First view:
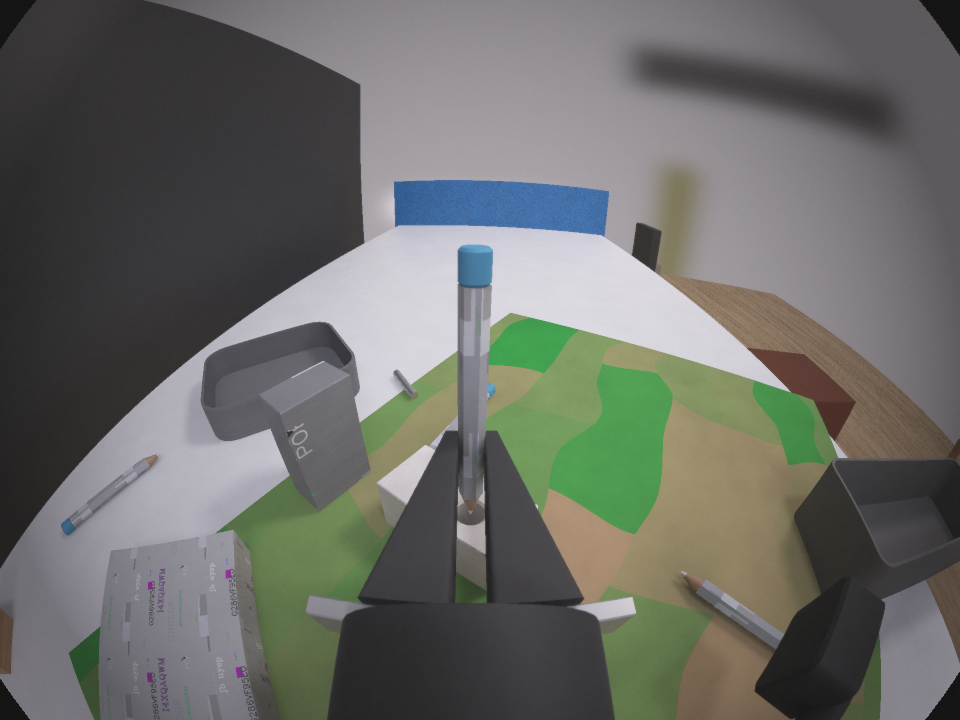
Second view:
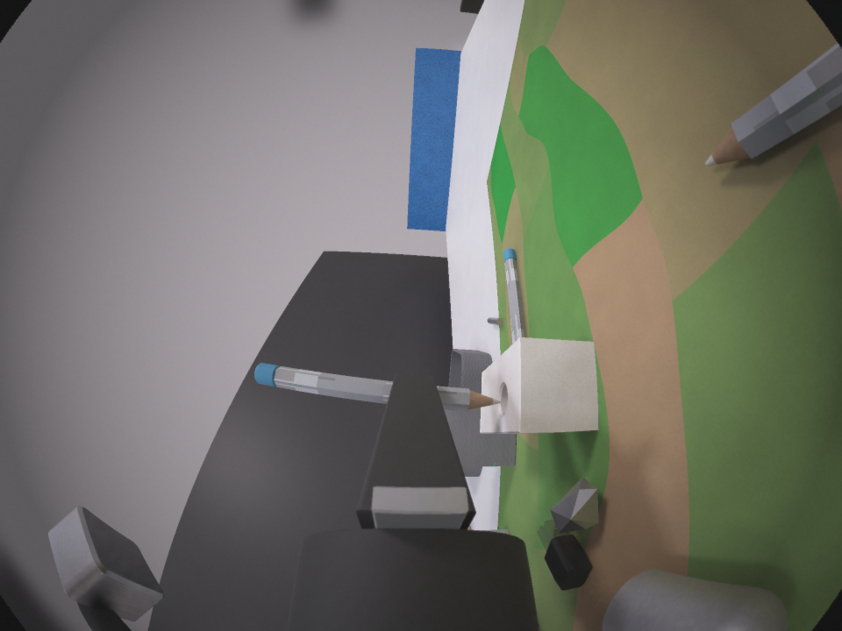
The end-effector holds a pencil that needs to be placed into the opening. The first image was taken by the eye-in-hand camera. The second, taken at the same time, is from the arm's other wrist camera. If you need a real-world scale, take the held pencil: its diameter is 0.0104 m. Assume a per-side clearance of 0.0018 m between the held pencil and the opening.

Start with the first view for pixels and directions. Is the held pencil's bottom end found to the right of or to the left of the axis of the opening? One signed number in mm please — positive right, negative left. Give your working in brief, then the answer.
Leading end at (470, 513), opening at (470, 512)
Gap along the axis ≈ 1.3 mm
Pushed straight in, it lands at (470, 514)
Its miss has a component of 0.2 px right
Scale that way ≈ 2.16 px/mm
Offset = 0.2 / 2.16 = 0.1 mm
=> 0.1
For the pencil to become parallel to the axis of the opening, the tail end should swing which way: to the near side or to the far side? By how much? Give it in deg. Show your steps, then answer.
Leading end at (470, 513)
50 mm back along its center line: (471, 429)
If it were straight, that would be at (471, 432)
The difference has a component of 3.5 px to the far side
At about 1.77 px/mm, that's 3.5 / 1.77 = 2.0 mm
Its tail end leans asin(2.0 / 50) = 2° that way, so its leading end points to the near side
=> near side, 2°
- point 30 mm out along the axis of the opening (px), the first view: (470, 469)
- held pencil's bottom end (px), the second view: (500, 402)
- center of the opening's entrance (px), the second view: (502, 399)
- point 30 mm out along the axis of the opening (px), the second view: (437, 396)
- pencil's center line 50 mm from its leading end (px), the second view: (389, 392)
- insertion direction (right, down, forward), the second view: [1.00, 0.07, -0.01]
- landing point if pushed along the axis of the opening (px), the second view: (503, 402)
